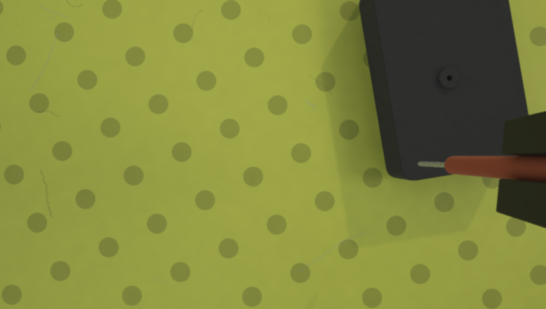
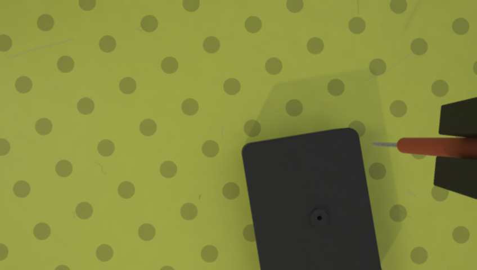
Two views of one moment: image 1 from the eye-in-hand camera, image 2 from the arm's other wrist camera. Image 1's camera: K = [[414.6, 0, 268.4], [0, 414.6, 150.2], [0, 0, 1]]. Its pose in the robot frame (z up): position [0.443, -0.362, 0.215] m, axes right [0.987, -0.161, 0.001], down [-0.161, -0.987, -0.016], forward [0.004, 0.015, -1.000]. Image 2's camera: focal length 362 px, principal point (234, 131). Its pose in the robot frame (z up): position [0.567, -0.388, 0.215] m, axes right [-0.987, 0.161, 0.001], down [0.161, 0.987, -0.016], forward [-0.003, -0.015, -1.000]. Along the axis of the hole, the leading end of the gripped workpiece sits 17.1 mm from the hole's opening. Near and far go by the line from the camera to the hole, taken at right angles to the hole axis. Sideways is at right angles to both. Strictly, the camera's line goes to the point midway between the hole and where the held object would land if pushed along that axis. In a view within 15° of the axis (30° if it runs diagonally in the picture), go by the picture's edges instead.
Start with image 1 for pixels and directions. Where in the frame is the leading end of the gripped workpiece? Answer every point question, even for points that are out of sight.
(417, 163)
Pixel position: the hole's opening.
(449, 78)
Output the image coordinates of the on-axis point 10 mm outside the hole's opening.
(459, 73)
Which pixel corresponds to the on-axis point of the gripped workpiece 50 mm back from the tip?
(479, 166)
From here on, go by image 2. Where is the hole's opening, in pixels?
(319, 218)
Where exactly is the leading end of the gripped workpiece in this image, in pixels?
(372, 143)
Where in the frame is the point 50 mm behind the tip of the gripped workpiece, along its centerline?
(428, 146)
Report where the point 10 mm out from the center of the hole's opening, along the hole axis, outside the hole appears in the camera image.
(324, 222)
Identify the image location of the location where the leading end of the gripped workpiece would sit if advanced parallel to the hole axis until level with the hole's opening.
(359, 143)
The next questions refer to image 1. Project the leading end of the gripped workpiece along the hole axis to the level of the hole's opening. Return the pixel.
(404, 163)
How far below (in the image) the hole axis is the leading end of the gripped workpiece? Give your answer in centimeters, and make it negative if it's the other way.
3.3
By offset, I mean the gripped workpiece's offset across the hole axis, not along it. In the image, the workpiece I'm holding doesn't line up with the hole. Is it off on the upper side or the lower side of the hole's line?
lower
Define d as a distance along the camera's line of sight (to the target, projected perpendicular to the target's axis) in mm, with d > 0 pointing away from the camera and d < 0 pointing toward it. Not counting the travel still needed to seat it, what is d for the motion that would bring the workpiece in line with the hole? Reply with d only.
29
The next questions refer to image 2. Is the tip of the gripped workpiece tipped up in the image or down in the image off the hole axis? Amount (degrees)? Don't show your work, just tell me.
0.0°
